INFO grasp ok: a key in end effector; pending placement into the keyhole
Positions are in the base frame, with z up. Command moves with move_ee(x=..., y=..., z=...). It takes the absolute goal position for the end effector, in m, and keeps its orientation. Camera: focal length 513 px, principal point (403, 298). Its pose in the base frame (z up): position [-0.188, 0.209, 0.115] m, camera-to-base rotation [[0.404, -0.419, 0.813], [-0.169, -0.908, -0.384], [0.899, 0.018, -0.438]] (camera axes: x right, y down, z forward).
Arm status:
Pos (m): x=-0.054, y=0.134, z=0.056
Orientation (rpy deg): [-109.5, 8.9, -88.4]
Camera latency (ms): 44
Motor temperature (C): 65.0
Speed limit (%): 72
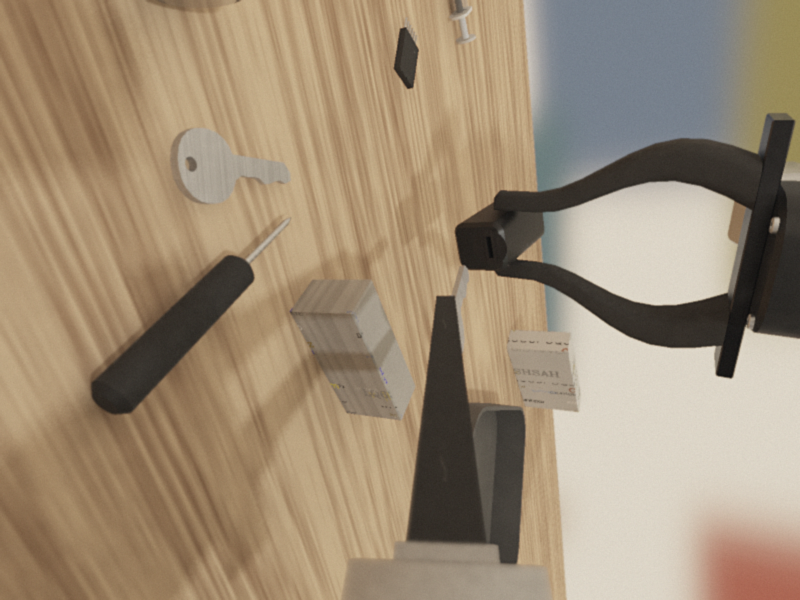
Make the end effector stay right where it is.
move_ee(x=-0.054, y=0.134, z=0.056)
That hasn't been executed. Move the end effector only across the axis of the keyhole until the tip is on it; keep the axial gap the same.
move_ee(x=-0.054, y=0.138, z=0.058)
